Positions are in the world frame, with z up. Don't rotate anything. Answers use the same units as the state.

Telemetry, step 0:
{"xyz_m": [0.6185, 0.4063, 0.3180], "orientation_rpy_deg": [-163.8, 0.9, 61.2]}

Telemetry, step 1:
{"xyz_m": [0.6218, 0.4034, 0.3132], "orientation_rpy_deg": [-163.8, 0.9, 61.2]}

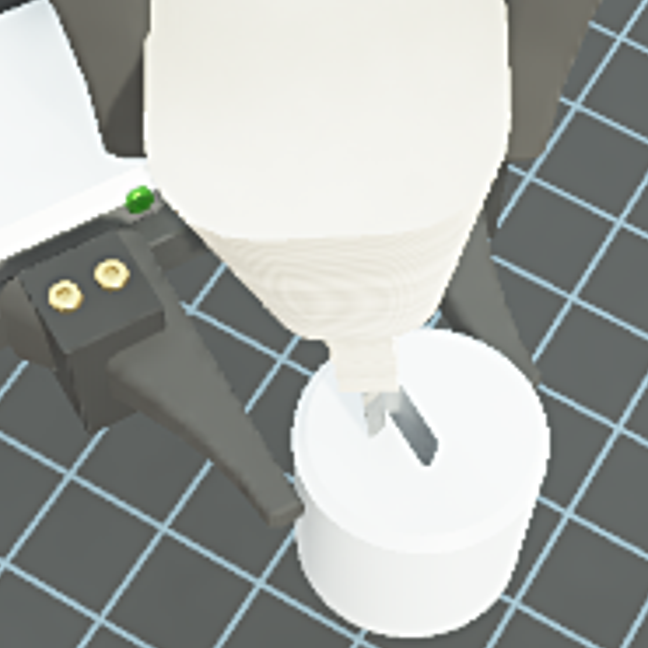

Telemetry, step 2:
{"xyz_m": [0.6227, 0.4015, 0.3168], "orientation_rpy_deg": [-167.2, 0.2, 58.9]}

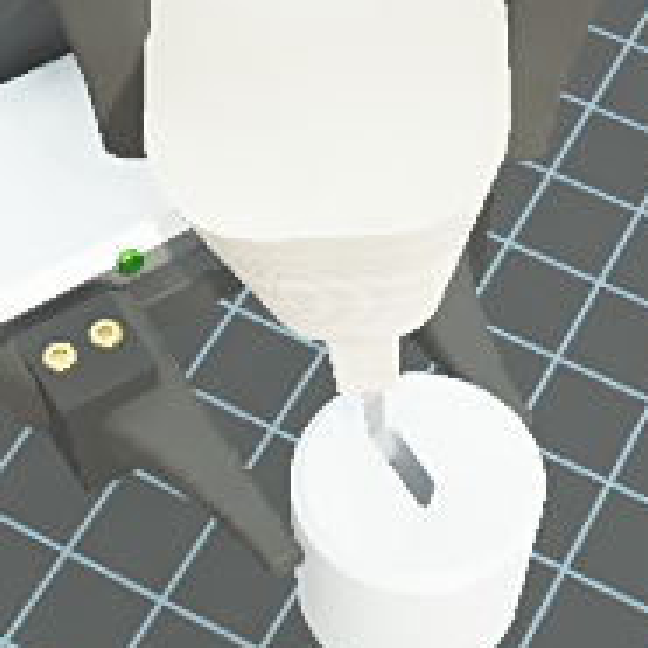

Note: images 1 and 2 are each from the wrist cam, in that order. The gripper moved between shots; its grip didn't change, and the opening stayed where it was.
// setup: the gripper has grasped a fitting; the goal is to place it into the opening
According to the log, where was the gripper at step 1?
[0.6218, 0.4034, 0.3132]
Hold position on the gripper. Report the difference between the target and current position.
[0.0000, 0.0000, 0.0000]
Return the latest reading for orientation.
[-167.2, 0.2, 58.9]
